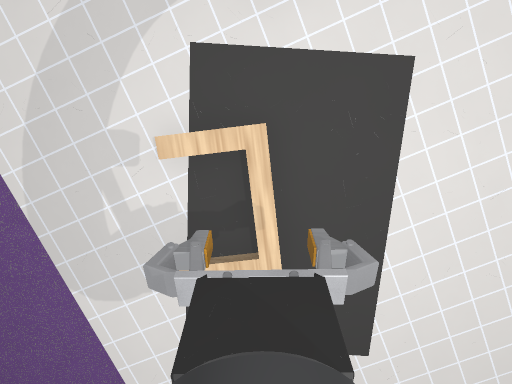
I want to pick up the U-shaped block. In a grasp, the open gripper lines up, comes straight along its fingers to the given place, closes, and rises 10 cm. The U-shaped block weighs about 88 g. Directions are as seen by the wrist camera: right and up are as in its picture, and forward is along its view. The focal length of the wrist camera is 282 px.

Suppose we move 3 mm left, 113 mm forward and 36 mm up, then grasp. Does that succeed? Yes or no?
Yes

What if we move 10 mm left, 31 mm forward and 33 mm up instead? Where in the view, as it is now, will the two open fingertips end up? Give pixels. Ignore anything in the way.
(205, 191) and (287, 189)

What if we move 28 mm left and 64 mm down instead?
(171, 332) and (266, 331)

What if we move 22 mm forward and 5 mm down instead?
(216, 240) and (302, 239)

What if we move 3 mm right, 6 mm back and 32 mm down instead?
(216, 288) and (314, 287)
